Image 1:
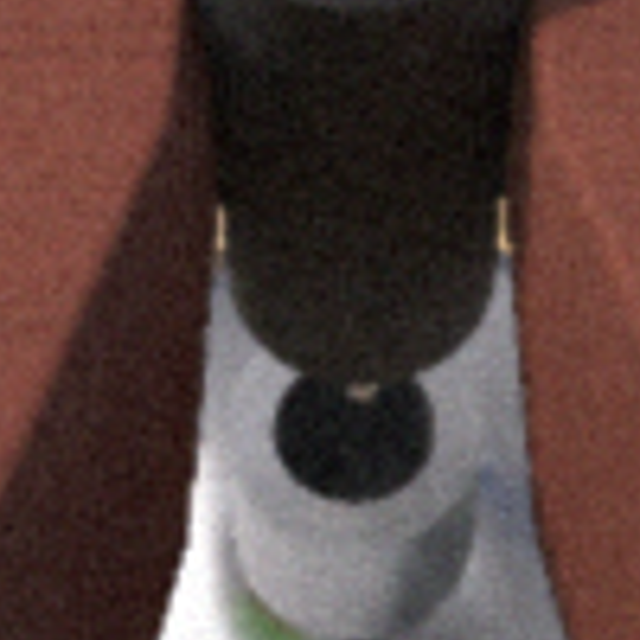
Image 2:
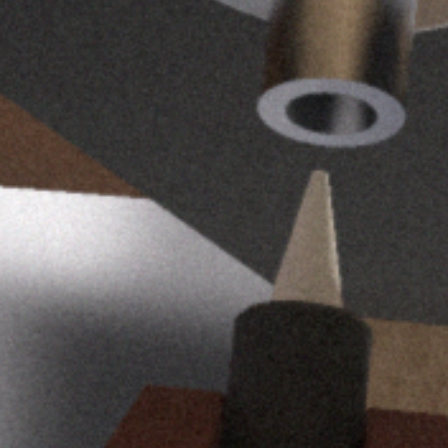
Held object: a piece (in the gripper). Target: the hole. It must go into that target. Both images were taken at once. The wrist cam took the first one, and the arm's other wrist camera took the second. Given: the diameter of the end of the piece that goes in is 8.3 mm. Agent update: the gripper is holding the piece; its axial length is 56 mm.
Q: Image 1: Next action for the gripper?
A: It's lined up and straight, so push it straight in.
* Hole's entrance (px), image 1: (354, 427)
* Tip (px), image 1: (363, 386)
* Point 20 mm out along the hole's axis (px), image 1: (353, 287)
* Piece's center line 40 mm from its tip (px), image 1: (361, 46)
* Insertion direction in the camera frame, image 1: [-0.10, 0.47, 0.87]
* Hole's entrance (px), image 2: (331, 114)
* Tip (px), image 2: (319, 173)
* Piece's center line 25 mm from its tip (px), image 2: (295, 404)
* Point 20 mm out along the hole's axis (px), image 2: (311, 295)
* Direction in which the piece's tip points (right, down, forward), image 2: [0.11, -0.99, 0.12]
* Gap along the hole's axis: 7 mm
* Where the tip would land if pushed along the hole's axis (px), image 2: (326, 113)
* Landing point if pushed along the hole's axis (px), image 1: (363, 430)
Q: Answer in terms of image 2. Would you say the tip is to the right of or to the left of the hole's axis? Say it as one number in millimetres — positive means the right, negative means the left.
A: -1
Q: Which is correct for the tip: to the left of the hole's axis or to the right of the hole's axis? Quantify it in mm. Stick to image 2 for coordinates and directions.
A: Left, 1 mm
